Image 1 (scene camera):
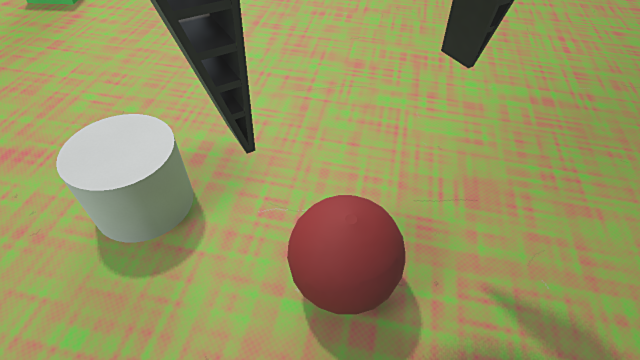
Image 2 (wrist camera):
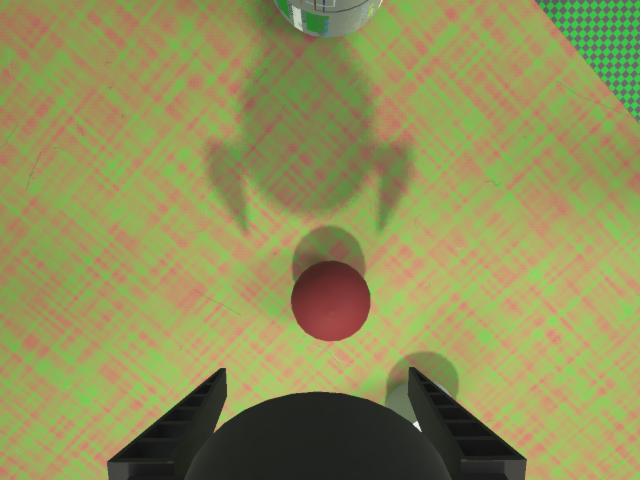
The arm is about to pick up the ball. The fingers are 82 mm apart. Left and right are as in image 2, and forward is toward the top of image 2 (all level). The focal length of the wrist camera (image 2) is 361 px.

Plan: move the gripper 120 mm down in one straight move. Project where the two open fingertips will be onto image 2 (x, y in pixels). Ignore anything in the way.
[264, 296] and [369, 296]

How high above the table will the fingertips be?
-22 mm

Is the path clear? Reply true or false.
false

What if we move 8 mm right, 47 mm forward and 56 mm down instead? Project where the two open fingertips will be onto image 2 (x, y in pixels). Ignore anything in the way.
[260, 255] and [401, 254]

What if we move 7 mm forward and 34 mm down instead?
[241, 335] and [393, 334]
